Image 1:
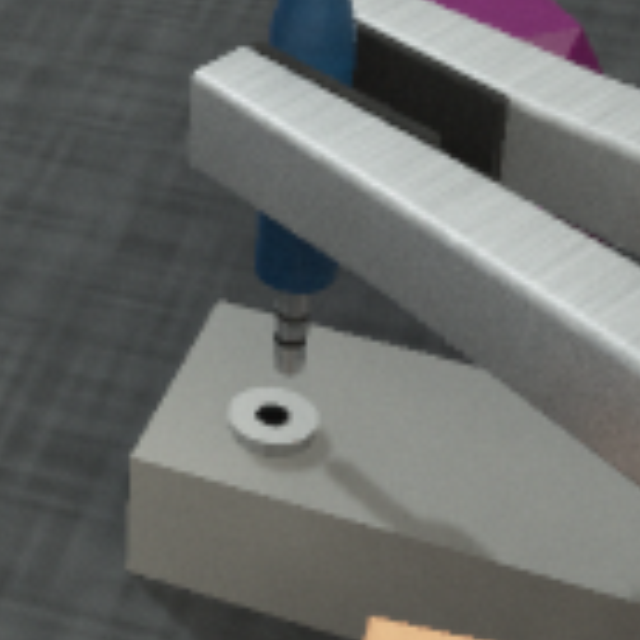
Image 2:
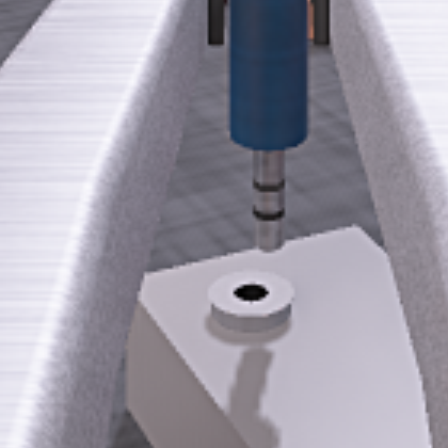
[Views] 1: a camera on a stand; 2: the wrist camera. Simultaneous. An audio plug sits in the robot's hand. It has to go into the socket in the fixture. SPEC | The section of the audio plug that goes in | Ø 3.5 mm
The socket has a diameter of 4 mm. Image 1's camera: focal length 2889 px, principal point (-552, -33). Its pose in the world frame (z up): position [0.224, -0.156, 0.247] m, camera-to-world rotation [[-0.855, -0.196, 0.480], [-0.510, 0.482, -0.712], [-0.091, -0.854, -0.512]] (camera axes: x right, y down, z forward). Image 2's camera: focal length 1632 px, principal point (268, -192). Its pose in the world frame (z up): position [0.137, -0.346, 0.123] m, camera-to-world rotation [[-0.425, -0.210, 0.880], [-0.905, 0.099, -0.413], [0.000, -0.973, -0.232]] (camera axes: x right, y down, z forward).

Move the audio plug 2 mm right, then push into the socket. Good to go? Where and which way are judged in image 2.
No. That move goes the wrong way. Shift the audio plug 2 mm left. Then slide it straight in.
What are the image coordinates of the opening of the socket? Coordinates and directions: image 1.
(273, 415)
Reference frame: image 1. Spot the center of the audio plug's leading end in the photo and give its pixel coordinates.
(288, 368)
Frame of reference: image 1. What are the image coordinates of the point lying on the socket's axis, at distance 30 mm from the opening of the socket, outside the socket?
(288, 201)
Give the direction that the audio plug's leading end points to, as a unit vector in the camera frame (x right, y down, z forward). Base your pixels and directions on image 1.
[0.09, 0.85, 0.51]
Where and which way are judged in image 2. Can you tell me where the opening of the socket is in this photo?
(251, 293)
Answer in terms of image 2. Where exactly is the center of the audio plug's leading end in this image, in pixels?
(268, 247)
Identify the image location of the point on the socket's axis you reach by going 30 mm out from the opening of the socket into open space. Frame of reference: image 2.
(250, 49)
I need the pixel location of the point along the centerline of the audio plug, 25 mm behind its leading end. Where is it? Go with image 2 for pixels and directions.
(268, 42)
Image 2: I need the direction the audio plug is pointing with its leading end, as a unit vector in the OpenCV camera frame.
[0.00, 0.97, 0.23]
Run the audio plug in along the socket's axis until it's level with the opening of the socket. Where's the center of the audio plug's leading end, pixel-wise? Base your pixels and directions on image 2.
(268, 293)
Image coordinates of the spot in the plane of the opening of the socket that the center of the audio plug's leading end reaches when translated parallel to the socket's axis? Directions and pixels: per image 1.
(285, 408)
